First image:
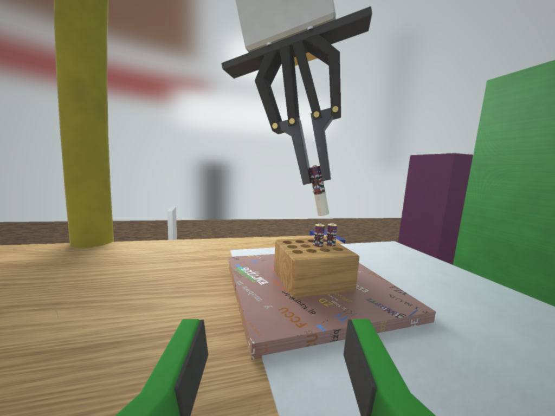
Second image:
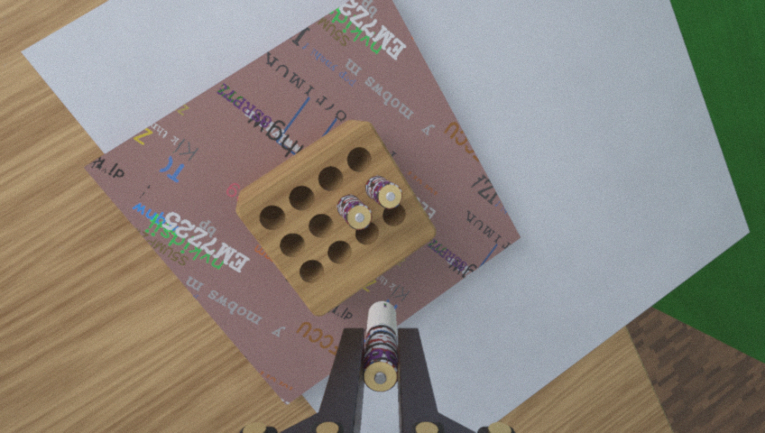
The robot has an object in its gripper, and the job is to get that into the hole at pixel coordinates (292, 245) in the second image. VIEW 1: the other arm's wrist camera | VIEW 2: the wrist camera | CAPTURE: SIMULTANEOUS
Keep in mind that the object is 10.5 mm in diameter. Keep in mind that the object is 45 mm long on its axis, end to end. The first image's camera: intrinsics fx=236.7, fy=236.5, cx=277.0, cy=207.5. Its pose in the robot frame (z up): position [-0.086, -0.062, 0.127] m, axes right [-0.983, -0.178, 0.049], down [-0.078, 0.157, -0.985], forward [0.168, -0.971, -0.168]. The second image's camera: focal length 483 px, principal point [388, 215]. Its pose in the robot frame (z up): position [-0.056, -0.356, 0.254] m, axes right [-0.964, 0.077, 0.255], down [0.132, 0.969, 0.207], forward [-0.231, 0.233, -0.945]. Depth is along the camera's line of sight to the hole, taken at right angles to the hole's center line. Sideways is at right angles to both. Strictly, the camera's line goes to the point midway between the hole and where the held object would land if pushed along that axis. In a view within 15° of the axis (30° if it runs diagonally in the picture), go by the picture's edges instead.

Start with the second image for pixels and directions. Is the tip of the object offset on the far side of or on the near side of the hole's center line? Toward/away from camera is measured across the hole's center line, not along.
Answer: far side
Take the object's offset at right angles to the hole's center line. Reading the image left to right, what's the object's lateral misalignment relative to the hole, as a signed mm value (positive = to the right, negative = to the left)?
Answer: +21.3 mm
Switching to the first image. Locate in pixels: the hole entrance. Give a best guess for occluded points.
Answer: [292, 246]
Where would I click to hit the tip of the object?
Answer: [323, 214]
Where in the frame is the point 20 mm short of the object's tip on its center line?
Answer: [319, 193]
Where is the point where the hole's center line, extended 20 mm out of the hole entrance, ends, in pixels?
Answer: [293, 228]
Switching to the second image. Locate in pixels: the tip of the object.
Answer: [382, 313]
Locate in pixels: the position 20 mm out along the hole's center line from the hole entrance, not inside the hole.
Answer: [295, 258]
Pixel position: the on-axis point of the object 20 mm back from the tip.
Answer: [381, 338]
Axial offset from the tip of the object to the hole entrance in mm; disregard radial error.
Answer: 40.3 mm
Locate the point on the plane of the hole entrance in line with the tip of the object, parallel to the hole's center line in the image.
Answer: [360, 278]
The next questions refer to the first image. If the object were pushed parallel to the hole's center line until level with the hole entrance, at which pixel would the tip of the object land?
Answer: [320, 256]
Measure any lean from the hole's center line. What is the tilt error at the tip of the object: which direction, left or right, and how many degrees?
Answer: Right, 15°
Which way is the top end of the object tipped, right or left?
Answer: It's tipped left.
